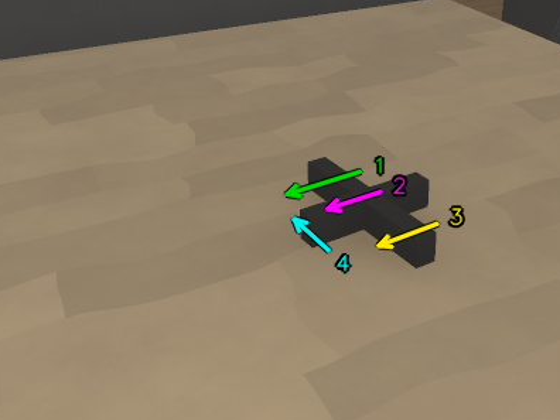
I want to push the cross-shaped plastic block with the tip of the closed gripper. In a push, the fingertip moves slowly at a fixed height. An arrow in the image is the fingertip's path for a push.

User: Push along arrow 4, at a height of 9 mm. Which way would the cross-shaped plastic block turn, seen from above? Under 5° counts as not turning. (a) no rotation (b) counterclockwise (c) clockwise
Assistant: c
